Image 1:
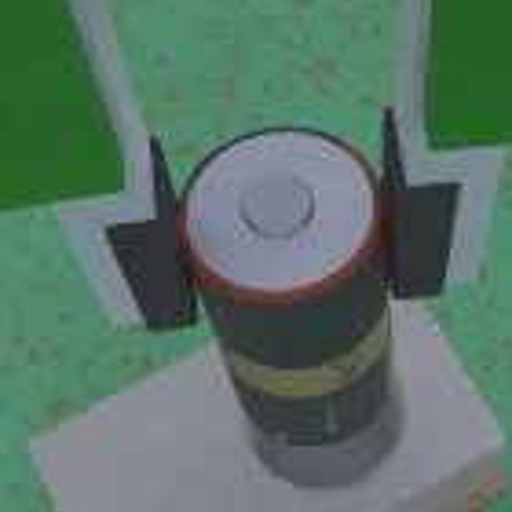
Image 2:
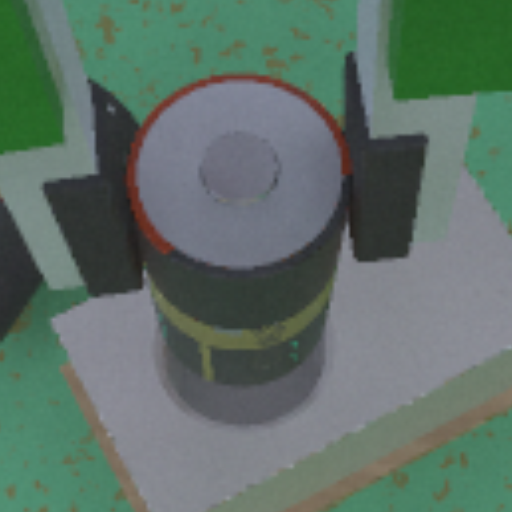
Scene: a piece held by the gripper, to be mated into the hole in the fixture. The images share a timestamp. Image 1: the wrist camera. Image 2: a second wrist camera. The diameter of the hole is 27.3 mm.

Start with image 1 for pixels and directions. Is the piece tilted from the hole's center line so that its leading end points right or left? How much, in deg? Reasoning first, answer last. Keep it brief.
Leading end at [314, 373]
50 mm back along its center line: [278, 208]
If it were straight, that would be at [299, 233]
The difference has a component of 18.0 px left
At about 8.15 px/mm, that's 18.0 / 8.15 = 2.2 mm
Its tail end leans asin(2.2 / 50) = 3° that way, so its leading end points right
So: 3° right

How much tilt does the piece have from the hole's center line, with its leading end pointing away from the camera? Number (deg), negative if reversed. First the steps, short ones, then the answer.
If it were straight, the piece would be seen about 20° from end-on
It's seen about 25° from end-on
Its tail end leans 25 - 20 = 5° farther from the camera, so its leading end points closer to the camera
So: -5

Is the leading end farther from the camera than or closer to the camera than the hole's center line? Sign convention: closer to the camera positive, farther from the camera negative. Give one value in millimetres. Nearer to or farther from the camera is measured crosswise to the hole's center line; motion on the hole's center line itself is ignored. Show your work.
Image 1: leading end at [314, 373], hole at [322, 413]
Image 2: leading end at [242, 304], hole at [244, 344]
Let g be the gap along the axis, d the offset away from image 1's camera, and s the offset to the right in image 1
s ≈ -0.7 mm
In image 1 it looks 6.7 mm out along the axis: 0.31 g + 0.95 d + 0.01 s = 6.7
In image 2 it looks 6.1 mm out along the axis: 0.35 g - 0.94 d + 0.06 s = 6.1
Solving: g = 19.5 mm, d = 0.7 mm
So: -0.7

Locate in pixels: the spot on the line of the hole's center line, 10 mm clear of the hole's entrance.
[320, 395]

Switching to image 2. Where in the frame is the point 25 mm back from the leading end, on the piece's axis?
[240, 246]

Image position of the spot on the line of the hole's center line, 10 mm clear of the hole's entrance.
[240, 323]

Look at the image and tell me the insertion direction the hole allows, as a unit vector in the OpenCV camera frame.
[0.05, 0.23, 0.97]

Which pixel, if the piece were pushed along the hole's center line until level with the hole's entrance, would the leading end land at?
[248, 347]

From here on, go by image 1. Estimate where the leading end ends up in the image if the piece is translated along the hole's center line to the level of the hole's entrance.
[317, 410]
